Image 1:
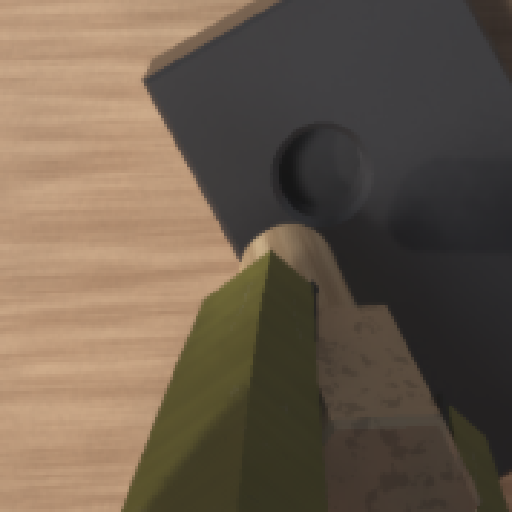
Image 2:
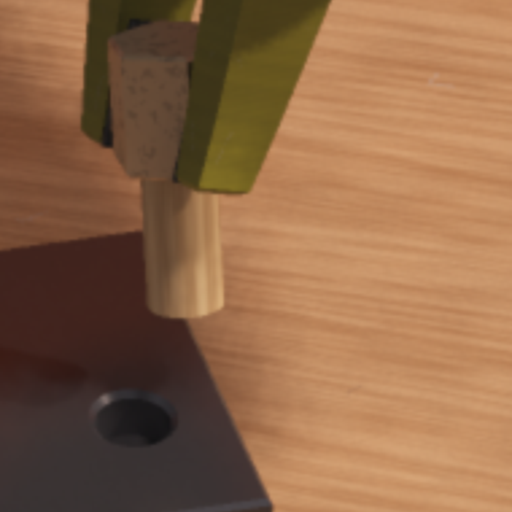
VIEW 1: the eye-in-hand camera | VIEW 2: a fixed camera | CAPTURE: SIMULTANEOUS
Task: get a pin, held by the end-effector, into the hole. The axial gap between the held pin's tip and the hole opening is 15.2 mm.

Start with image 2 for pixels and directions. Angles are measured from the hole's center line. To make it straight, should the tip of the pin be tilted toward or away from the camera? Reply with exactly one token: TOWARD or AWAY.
AWAY

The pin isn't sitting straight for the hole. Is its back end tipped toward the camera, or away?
Away

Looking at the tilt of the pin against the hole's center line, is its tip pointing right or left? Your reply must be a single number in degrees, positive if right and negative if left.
5.1

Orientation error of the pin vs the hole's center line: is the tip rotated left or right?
Right

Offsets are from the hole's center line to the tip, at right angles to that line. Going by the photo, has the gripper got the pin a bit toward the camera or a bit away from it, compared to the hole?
A bit away from the camera, 5.4 mm.

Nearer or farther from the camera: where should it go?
nearer
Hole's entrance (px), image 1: (322, 174)
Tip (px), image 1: (286, 270)
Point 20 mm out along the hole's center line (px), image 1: (337, 212)
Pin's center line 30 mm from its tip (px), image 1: (358, 462)
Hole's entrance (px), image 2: (133, 417)
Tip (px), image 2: (185, 303)
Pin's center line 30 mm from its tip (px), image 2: (174, 82)
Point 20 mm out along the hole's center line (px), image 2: (137, 297)
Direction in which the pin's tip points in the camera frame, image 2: [0.11, 0.93, 0.35]
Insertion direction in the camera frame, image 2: [0.06, 0.80, 0.60]
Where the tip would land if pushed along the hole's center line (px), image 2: (181, 393)
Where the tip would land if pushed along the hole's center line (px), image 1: (279, 234)
